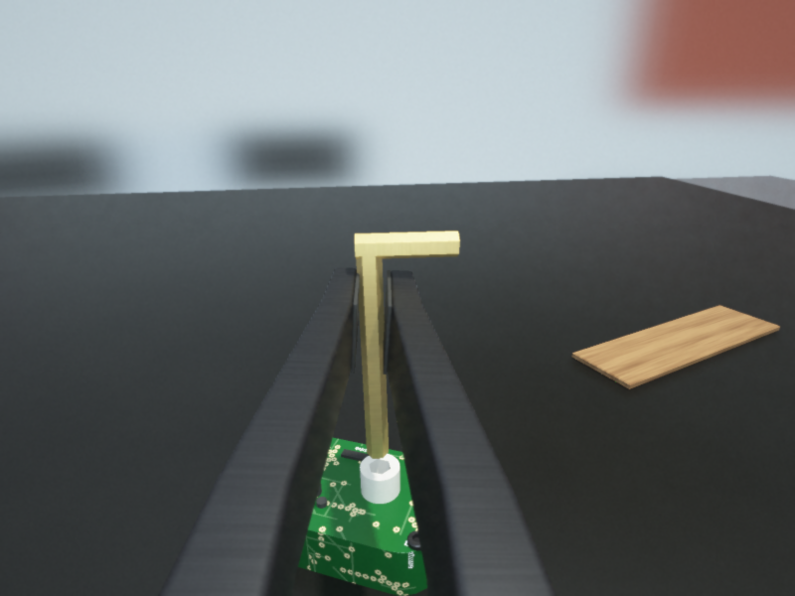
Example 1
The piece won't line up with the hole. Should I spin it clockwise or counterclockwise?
Spin it 20° clockwise.
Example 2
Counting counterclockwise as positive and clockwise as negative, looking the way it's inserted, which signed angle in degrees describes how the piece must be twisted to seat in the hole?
-20°
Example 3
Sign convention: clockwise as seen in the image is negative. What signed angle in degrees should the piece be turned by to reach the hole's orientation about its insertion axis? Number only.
-20
